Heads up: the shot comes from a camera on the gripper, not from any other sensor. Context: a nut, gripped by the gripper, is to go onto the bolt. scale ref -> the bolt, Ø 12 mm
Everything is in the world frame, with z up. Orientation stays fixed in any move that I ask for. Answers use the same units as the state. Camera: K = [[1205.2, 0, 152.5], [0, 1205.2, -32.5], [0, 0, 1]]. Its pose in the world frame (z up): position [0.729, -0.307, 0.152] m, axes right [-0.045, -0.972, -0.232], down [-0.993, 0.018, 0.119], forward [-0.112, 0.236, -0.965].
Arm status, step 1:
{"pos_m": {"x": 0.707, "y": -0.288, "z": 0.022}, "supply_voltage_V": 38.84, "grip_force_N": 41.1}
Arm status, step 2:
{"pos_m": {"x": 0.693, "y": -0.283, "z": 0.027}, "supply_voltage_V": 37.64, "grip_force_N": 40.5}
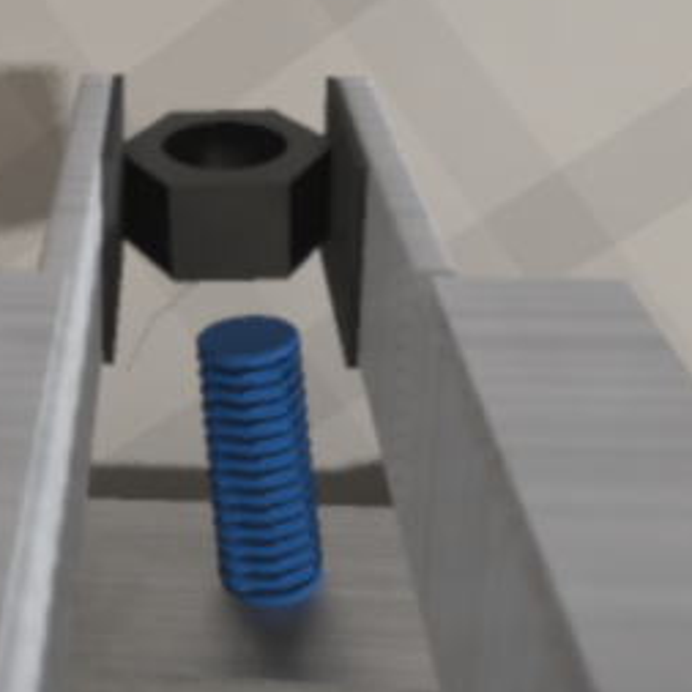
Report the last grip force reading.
40.5 N
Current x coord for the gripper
0.693 m
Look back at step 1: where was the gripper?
{"x": 0.707, "y": -0.288, "z": 0.022}
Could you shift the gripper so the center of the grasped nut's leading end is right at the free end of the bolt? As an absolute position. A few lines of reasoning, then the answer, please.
Now at {"x": 0.693, "y": -0.283, "z": 0.027}
Move by {"x": -0.013, "y": -0.001, "z": -0.007}
x: 0.693 - 0.013 = 0.680
y: -0.283 - 0.001 = -0.284
z: 0.027 - 0.007 = 0.020
Answer: {"x": 0.680, "y": -0.284, "z": 0.020}
